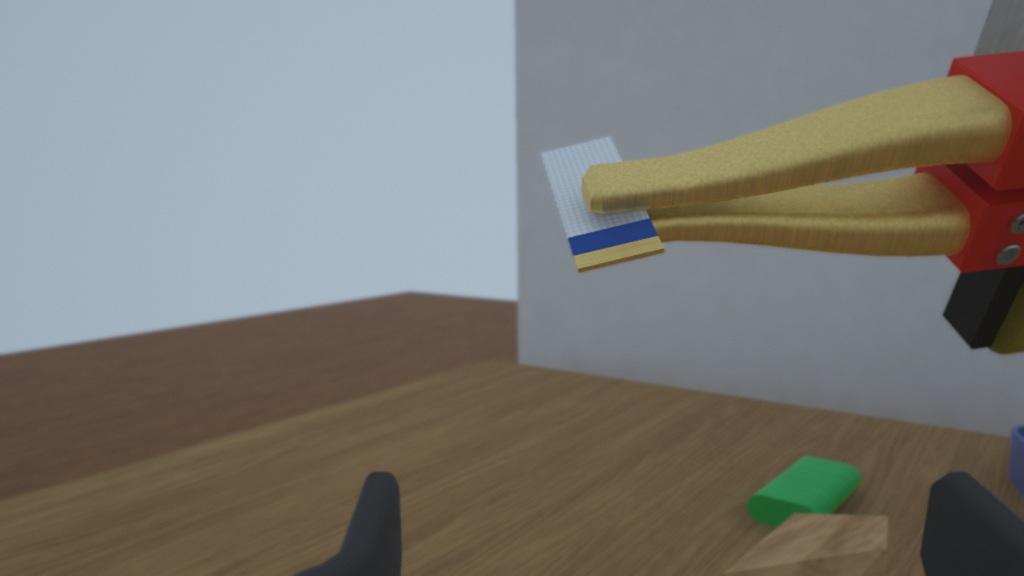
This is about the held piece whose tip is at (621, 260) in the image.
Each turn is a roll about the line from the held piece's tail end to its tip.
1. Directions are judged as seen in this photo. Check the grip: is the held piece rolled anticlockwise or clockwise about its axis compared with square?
anticlockwise
